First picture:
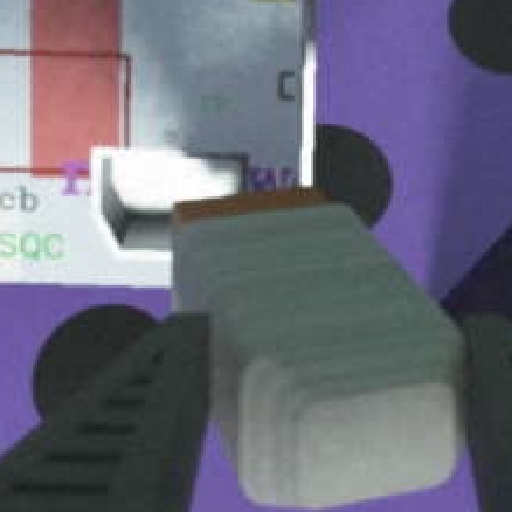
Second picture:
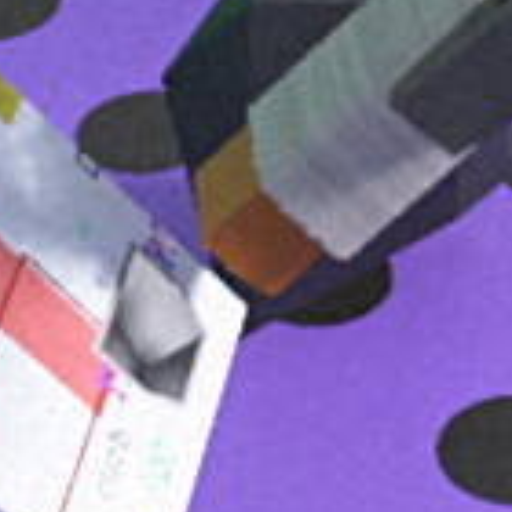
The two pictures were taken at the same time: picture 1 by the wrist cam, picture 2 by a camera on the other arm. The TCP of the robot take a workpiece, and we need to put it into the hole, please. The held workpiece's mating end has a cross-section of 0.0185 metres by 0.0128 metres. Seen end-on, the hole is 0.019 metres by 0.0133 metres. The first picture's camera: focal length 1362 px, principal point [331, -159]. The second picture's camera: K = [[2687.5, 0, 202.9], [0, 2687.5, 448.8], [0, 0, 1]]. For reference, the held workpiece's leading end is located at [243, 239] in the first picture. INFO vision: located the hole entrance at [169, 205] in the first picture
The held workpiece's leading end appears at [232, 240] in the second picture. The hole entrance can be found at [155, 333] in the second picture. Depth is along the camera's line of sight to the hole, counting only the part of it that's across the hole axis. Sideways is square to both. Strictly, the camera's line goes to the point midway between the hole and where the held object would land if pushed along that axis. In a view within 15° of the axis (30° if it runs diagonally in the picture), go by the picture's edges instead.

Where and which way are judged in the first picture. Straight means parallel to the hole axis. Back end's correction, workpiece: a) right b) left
b
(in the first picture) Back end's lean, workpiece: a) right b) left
a
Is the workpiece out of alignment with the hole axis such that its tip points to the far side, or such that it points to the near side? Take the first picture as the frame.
far side
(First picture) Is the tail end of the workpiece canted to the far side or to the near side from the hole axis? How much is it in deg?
near side, 6 deg
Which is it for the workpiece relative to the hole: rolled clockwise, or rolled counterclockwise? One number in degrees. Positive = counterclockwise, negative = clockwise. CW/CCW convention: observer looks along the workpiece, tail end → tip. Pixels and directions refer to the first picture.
1
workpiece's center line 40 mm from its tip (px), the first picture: [343, 392]
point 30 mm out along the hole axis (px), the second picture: [335, 222]
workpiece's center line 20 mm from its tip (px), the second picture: [351, 134]
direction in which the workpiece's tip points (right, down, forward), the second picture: [-0.71, 0.61, 0.34]
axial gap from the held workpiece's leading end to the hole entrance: 10.2 mm
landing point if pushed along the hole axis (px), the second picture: [174, 277]
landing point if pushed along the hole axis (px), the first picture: [249, 207]
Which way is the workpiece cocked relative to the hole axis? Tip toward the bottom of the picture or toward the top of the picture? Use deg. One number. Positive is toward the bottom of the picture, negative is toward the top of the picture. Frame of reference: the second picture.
9
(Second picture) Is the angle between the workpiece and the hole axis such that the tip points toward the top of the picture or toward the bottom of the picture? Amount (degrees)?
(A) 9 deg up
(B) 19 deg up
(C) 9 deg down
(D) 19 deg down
C
